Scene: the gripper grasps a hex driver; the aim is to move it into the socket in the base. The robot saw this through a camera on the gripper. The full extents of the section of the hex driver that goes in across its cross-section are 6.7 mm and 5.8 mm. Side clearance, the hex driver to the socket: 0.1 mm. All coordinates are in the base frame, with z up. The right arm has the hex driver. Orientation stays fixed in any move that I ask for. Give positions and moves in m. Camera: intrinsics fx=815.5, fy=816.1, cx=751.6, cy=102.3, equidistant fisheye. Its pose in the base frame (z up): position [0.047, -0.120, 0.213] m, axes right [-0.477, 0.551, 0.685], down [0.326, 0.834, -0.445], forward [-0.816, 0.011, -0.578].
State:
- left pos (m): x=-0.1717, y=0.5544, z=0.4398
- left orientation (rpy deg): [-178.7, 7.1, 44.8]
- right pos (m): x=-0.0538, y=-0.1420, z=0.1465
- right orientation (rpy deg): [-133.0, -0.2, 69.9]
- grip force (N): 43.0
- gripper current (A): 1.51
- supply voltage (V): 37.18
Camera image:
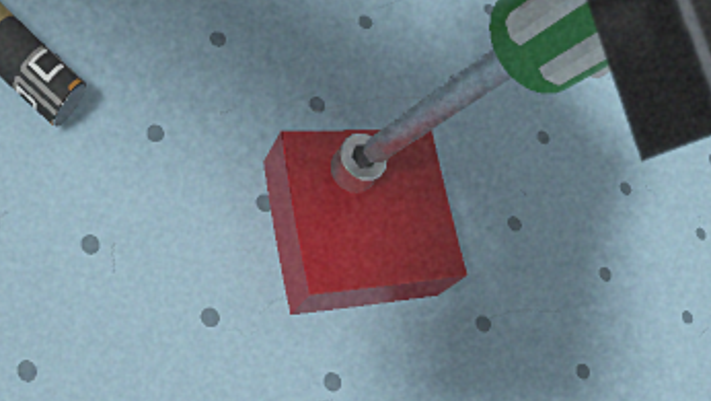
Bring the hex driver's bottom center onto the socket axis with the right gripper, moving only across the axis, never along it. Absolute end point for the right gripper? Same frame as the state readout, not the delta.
x=-0.0521, y=-0.1427, z=0.1465
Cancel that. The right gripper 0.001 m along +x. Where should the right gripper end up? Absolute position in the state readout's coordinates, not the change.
x=-0.0528, y=-0.1420, z=0.1465
